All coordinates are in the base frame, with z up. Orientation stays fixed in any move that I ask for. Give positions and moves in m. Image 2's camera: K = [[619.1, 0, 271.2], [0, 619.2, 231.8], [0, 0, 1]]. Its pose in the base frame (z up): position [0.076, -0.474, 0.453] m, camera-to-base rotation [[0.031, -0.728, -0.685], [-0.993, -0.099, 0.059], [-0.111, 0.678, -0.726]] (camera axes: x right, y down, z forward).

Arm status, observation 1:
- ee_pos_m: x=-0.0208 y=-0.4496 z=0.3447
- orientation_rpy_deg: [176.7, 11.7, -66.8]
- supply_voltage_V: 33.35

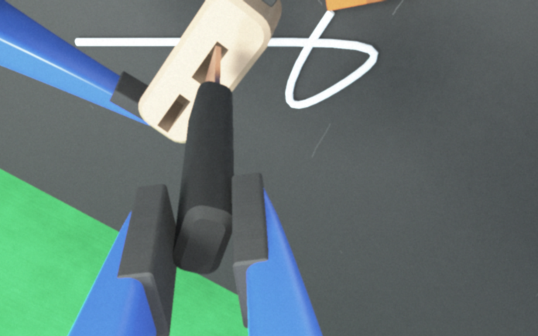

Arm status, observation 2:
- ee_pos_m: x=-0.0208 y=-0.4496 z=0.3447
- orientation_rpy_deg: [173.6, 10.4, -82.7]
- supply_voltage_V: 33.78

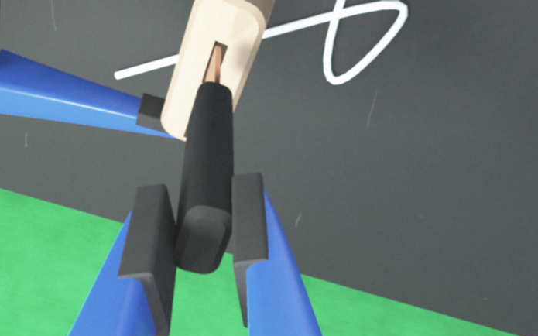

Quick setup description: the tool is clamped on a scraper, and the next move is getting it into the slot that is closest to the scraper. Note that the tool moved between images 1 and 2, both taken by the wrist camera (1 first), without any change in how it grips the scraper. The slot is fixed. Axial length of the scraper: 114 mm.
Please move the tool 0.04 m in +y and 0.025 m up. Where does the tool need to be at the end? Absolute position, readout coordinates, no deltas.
x=-0.0208 y=-0.4096 z=0.3697

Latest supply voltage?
33.78 V

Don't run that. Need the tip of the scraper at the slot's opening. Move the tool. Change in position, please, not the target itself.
x=-0.0086 y=0.0018 z=-0.0121
